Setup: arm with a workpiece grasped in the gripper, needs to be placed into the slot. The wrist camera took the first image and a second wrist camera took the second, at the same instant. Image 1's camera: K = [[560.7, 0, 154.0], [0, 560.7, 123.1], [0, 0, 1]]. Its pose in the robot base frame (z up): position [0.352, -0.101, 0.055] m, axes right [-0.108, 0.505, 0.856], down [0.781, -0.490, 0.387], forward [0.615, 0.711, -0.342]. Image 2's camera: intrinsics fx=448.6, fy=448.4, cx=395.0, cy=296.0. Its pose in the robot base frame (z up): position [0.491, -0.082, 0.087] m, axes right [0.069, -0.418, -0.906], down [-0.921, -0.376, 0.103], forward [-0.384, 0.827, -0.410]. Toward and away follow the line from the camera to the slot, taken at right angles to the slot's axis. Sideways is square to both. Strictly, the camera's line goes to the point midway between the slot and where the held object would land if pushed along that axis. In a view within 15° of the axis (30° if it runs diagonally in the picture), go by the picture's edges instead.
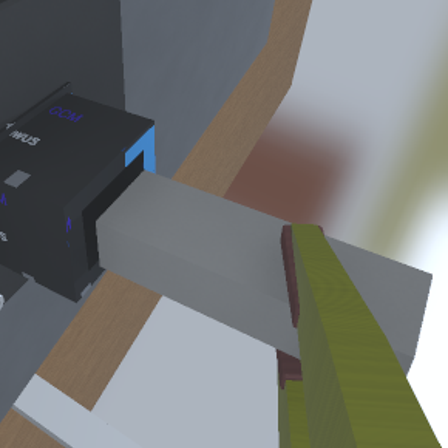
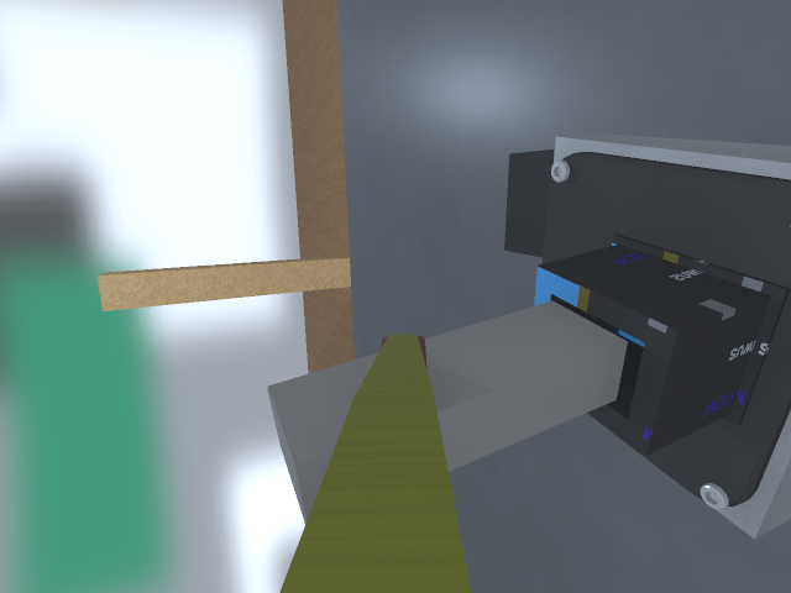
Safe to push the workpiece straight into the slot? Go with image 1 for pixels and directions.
Yes. It's lined up and straight, so slide it straight in.
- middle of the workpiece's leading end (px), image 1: (122, 216)
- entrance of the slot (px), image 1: (116, 208)
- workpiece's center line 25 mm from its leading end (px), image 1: (223, 258)
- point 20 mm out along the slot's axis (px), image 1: (196, 241)
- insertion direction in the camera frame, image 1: [-0.86, -0.27, 0.42]
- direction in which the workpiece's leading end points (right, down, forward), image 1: [-0.86, -0.28, 0.42]
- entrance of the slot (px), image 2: (587, 352)
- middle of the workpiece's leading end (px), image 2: (583, 347)
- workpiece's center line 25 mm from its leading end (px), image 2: (483, 383)
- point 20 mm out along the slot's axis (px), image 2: (509, 380)
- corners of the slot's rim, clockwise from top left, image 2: (551, 293), (644, 342), (628, 419), (544, 359)
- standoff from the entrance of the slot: 1.3 mm
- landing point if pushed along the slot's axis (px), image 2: (588, 345)
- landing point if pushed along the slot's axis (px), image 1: (117, 214)
